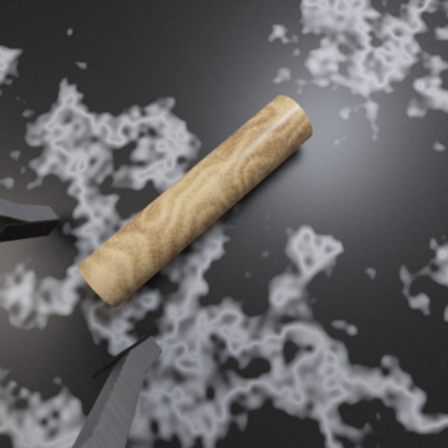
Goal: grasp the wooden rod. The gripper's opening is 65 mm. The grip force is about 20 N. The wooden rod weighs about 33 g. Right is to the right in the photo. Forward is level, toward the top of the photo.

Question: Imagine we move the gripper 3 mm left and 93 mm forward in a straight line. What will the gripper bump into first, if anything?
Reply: The wooden rod
